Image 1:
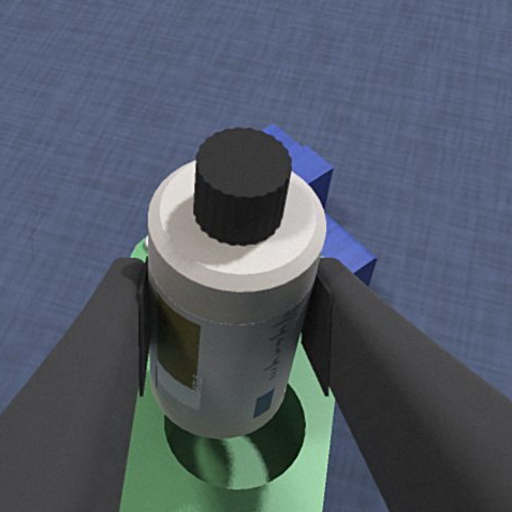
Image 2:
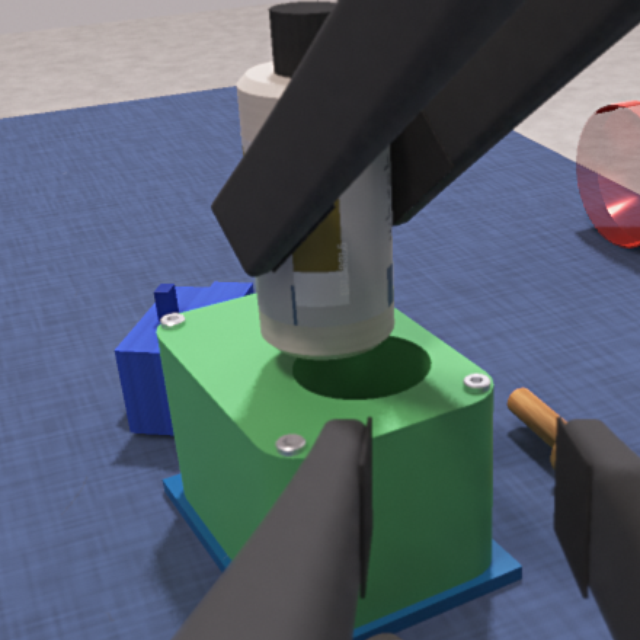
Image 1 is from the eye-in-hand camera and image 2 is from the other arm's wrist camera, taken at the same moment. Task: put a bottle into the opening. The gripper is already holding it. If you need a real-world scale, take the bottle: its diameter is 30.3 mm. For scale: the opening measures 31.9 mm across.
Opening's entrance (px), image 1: x=234, y=420
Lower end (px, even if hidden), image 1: x=217, y=379
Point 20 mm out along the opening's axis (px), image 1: x=239, y=378
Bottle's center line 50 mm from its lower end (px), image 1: x=234, y=240
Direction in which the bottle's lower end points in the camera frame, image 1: [-0.03, 0.60, 0.80]
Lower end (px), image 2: x=328, y=333
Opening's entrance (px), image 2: x=361, y=365
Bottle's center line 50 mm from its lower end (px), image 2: x=314, y=111
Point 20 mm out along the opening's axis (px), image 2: x=356, y=284
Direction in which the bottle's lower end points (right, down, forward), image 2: [0.02, 0.87, 0.49]
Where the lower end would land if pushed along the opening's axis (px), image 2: x=330, y=361
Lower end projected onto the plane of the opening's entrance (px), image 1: x=216, y=394
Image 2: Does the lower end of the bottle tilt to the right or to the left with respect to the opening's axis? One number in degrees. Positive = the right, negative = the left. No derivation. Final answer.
-1
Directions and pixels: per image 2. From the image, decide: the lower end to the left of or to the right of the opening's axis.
Left
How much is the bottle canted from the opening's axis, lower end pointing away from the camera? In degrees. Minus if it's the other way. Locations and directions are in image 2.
-1
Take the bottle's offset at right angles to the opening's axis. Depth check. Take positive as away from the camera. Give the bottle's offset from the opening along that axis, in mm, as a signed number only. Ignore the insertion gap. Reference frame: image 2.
+2.8
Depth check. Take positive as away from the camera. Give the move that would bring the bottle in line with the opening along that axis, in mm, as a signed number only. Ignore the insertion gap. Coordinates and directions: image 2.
-2.8
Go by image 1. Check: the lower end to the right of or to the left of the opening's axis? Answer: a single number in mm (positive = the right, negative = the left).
-4.6
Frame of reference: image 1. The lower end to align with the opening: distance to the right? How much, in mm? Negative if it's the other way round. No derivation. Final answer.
4.6
